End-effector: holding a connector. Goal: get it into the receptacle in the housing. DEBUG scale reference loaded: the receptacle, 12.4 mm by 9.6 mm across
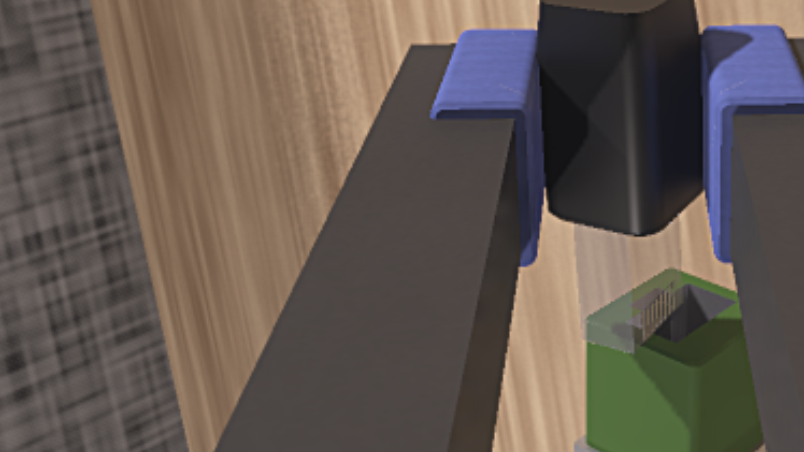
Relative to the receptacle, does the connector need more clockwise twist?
Yes.

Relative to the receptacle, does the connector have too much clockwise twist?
No.

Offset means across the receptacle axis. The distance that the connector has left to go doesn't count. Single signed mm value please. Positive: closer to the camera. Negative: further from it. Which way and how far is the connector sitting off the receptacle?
7.9

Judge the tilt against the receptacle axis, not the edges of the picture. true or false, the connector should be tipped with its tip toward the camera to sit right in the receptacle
true

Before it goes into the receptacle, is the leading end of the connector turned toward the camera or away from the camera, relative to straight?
away

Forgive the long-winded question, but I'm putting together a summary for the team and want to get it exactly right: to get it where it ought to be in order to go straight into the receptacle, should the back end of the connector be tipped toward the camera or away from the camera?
Away

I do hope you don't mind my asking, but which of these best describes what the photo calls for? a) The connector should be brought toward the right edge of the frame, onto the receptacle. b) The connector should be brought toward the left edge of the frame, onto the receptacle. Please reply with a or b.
a

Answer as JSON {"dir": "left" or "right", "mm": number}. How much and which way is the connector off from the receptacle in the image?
{"dir": "left", "mm": 5.6}

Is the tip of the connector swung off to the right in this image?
Yes.
